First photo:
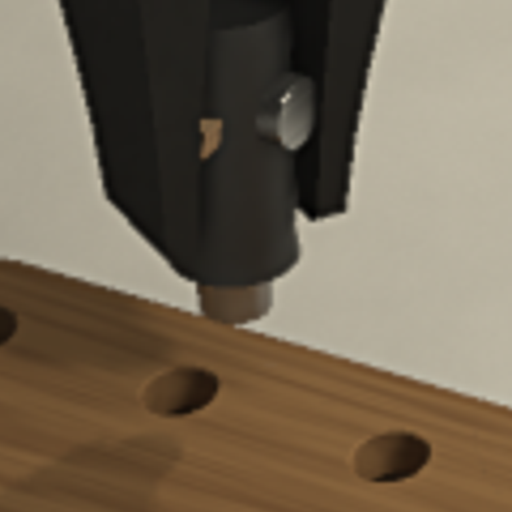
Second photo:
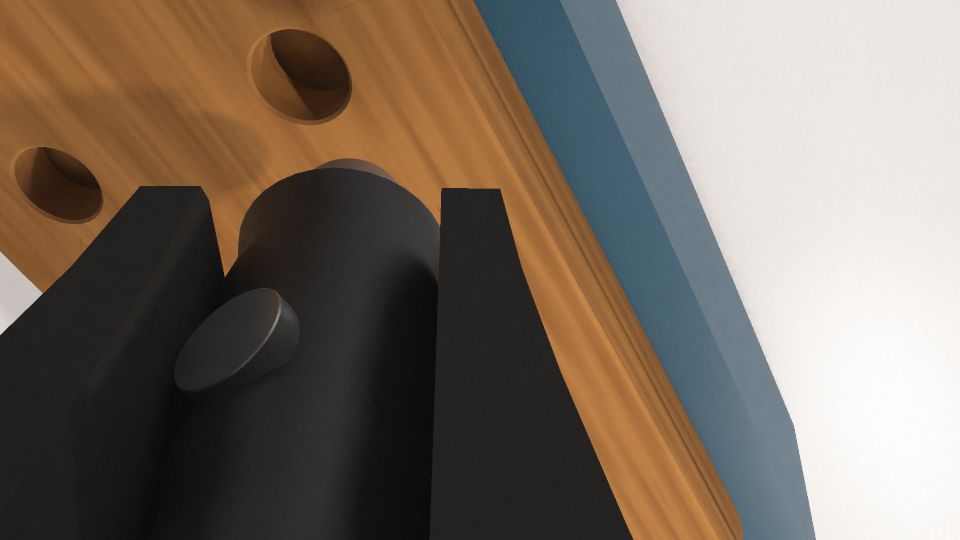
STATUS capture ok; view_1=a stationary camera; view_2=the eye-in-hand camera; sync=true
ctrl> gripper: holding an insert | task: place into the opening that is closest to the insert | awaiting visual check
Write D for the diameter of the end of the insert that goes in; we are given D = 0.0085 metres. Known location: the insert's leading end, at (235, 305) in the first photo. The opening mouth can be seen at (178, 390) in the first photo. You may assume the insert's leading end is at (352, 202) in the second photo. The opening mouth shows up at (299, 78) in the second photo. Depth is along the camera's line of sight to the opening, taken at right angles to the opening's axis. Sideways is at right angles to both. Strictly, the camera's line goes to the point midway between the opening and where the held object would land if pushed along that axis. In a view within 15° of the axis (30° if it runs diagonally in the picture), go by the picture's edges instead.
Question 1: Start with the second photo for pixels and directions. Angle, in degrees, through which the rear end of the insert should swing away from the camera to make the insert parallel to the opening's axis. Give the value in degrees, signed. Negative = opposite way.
5

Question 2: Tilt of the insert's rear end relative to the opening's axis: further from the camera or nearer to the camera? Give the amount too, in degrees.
Nearer, 5°

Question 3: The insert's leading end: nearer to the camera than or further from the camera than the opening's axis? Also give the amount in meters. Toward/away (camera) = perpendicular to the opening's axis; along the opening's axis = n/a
Further, 0.001 m

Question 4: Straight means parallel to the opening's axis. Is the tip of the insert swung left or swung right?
It's swung left.

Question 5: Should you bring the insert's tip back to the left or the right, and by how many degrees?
The right, 7°

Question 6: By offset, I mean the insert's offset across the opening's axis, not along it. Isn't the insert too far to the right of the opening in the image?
Yes
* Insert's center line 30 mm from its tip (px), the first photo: (226, 73)
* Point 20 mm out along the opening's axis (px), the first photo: (150, 251)
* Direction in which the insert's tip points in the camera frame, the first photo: [-0.02, 0.86, 0.50]
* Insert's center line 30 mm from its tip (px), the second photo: (299, 521)
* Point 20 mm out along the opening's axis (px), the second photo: (218, 212)
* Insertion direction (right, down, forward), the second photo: [0.12, -0.63, 0.76]
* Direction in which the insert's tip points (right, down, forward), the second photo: [-0.03, -0.62, 0.78]
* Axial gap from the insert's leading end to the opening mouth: 0.012 m
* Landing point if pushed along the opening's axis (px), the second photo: (382, 127)
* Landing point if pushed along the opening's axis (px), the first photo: (251, 384)

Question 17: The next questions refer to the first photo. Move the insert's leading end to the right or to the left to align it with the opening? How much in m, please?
Left, 0.008 m

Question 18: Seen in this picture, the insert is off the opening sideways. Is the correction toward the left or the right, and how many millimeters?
Toward the left, 8 mm
